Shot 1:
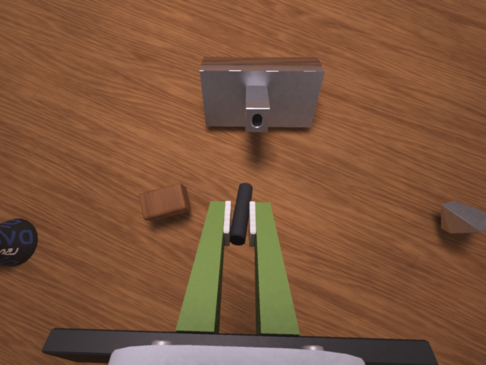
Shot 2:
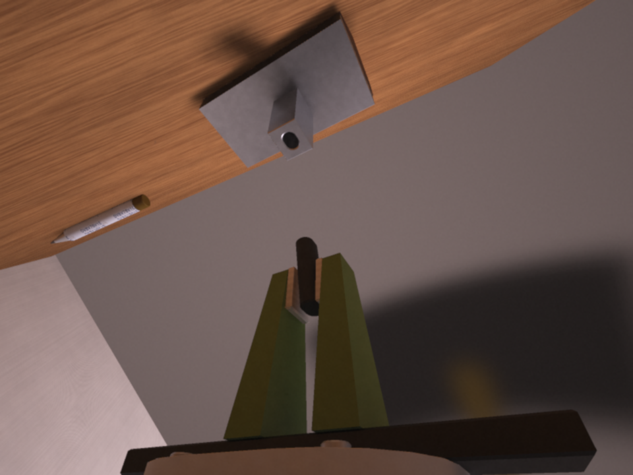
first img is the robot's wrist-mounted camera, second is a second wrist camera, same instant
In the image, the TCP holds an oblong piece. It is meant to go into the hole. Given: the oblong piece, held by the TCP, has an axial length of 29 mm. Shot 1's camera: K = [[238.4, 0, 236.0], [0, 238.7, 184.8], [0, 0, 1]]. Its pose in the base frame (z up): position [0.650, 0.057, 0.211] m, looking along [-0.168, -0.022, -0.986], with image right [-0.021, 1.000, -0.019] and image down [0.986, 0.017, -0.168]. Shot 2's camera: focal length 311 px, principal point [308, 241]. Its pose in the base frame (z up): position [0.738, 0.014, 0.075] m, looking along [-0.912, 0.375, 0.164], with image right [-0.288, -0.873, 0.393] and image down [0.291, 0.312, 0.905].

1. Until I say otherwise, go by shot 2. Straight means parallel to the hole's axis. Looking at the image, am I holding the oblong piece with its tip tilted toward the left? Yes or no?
Yes

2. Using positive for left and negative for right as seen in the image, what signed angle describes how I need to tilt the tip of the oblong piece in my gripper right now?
-4.9°

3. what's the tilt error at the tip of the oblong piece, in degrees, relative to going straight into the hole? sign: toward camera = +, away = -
-5.6°

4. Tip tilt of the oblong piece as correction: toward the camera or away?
As correction, the tip should be tilted 5.6° toward the camera.

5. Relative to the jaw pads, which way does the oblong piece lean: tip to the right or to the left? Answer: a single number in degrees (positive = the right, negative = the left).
-7.2

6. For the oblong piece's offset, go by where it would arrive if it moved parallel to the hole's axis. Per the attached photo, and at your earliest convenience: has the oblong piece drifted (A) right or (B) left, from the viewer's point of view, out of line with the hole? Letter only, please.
A

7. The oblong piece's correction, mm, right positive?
-9.7 mm
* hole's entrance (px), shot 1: [257, 120]
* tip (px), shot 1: [245, 188]
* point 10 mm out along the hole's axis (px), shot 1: [257, 128]
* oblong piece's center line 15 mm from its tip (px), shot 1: [241, 213]
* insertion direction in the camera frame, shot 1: [0.03, -0.72, 0.69]
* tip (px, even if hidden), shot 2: [306, 244]
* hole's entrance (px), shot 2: [290, 141]
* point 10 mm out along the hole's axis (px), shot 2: [289, 151]
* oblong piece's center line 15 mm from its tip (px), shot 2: [309, 275]
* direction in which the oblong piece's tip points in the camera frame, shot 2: [-0.08, -0.69, 0.72]
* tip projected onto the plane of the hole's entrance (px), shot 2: [309, 142]
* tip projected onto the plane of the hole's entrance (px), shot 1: [245, 114]
